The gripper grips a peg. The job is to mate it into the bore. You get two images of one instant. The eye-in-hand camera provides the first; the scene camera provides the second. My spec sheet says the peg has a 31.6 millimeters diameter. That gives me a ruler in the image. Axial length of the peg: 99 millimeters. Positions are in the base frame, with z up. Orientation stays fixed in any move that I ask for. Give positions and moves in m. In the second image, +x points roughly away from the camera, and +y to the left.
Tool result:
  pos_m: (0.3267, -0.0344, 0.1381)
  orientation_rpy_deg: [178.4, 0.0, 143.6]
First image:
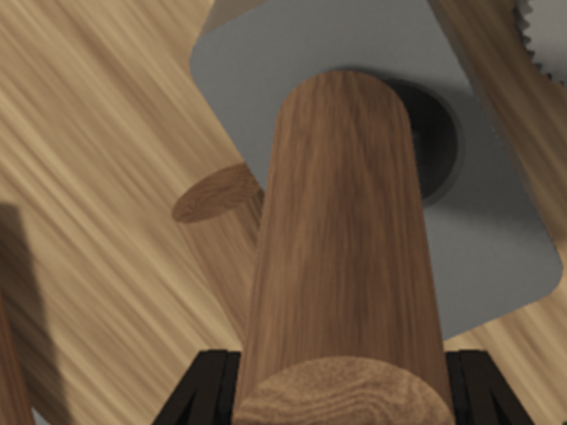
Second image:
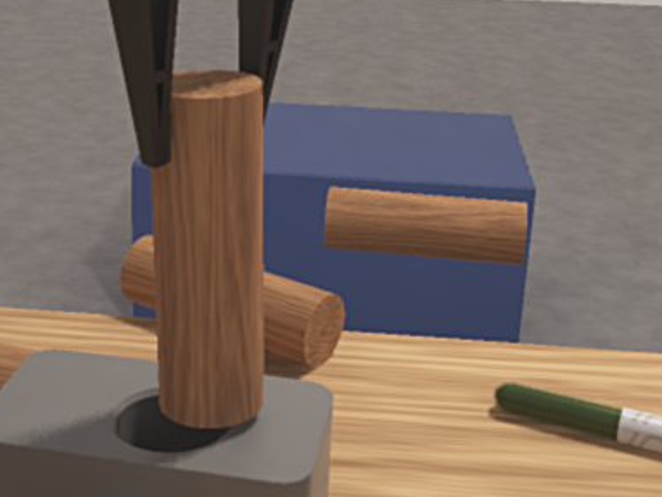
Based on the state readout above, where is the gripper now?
(0.3267, -0.0344, 0.1381)
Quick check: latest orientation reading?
[178.4, 0.0, 143.6]
